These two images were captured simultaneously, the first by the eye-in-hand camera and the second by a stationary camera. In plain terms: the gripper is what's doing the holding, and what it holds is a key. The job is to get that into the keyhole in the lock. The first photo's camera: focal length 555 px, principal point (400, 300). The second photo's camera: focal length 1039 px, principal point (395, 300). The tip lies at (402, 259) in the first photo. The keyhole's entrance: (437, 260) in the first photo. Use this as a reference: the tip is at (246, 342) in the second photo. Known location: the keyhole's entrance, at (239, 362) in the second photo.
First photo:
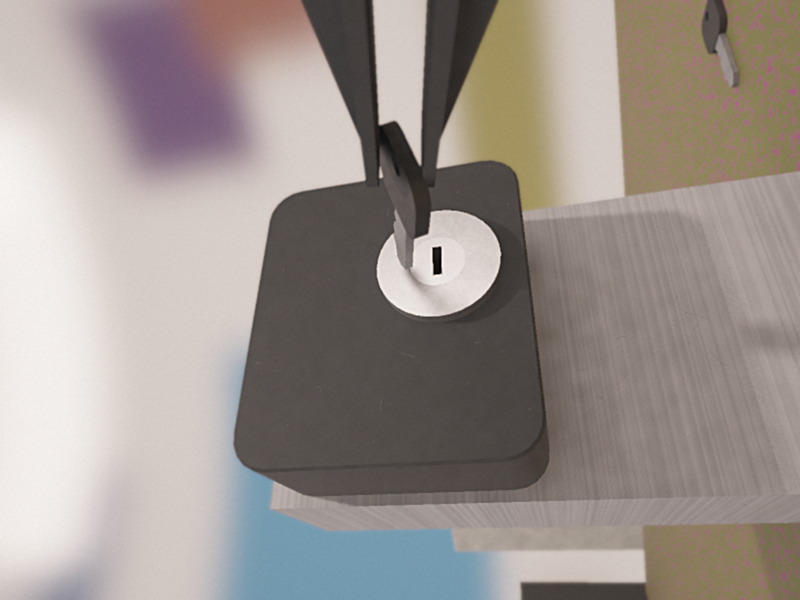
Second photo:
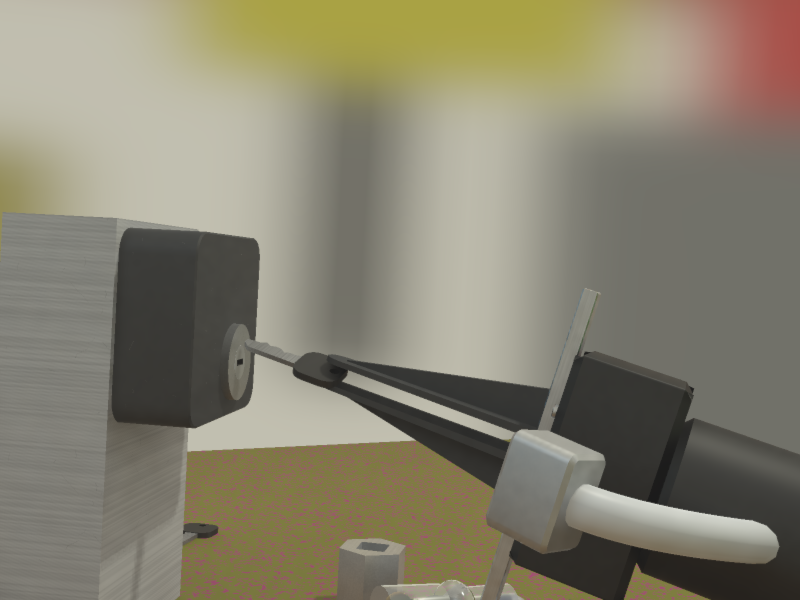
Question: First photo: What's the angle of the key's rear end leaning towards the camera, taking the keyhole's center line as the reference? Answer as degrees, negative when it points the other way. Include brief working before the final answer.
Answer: Tip at (402, 259)
30 mm back along its center line: (403, 194)
If it were straight, that would be at (366, 179)
The difference has a component of 23.3 px towards the camera
At about 3.62 px/mm, that's 23.3 / 3.62 = 6.4 mm
Its rear end leans asin(6.4 / 30) = 12° that way, so its tip points away from the camera
=> +12

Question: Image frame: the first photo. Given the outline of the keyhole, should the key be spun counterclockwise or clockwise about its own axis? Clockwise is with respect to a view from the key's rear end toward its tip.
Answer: clockwise

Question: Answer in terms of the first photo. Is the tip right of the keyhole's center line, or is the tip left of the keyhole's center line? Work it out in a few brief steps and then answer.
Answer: Tip at (402, 259), keyhole at (437, 260)
Gap along the axis ≈ 2.1 mm
Pushed straight in, it lands at (404, 263)
Its miss has a component of 31.1 px left
Scale that way ≈ 3.99 px/mm
Offset = 31.1 / 3.99 = 7.8 mm
=> left

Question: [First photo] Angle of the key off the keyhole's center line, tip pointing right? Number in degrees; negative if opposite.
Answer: -11

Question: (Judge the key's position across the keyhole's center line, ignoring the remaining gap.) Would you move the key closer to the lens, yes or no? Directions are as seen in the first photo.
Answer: Yes

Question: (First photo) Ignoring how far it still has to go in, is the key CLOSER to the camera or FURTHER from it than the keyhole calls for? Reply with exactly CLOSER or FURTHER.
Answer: FURTHER

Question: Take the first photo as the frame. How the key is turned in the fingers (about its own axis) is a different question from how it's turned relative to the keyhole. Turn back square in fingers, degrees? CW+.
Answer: +21°
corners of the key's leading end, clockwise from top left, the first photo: (397, 256), (404, 253), (408, 262), (400, 264)
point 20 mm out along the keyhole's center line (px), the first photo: (419, 211)
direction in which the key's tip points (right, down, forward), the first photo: [0.00, 0.37, 0.93]
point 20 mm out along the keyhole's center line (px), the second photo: (287, 365)
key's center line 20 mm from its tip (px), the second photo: (289, 358)
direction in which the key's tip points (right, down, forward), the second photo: [-0.91, -0.31, 0.27]
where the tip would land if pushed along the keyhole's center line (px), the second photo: (241, 341)
